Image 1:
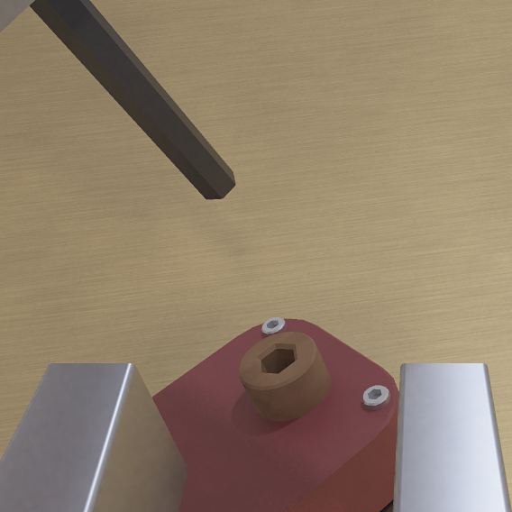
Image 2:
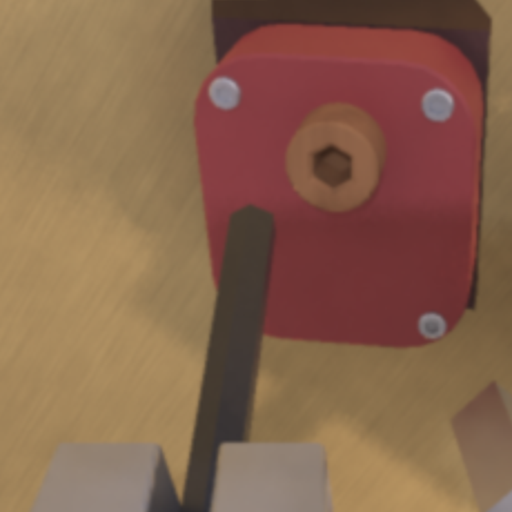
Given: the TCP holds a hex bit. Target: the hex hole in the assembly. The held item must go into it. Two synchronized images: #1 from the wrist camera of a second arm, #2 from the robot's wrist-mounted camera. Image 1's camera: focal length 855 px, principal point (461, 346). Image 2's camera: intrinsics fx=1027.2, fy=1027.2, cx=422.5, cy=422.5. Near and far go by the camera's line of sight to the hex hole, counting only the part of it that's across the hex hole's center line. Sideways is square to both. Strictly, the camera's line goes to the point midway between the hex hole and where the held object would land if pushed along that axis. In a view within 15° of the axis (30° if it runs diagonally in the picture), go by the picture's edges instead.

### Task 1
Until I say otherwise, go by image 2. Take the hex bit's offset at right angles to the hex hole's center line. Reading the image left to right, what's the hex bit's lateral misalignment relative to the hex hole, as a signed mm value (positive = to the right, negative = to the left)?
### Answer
-5.5 mm
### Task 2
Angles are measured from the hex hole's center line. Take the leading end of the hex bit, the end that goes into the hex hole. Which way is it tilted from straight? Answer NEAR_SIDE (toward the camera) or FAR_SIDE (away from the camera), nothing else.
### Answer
NEAR_SIDE
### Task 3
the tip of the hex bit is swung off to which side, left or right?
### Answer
left
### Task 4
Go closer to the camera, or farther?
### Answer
Farther.
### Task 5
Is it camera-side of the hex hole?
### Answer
Yes.
